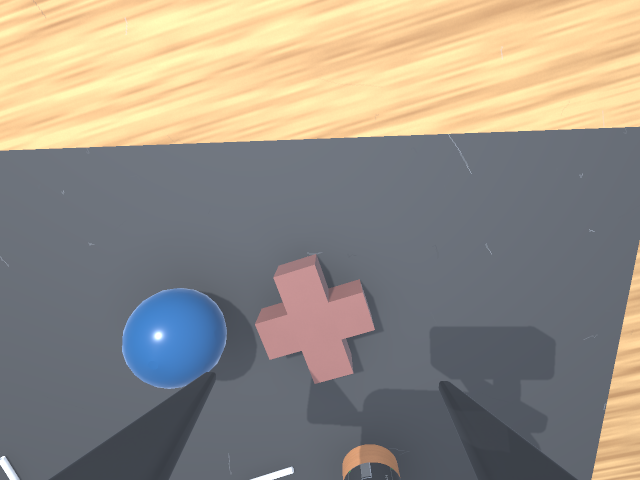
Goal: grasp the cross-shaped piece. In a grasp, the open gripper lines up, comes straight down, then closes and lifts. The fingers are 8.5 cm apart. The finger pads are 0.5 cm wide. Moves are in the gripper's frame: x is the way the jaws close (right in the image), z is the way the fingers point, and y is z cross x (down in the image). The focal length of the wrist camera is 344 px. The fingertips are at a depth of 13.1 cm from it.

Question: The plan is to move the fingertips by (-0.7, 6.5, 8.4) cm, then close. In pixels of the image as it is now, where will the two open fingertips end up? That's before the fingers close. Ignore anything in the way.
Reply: (250, 381) and (378, 386)

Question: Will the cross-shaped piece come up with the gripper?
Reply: No.
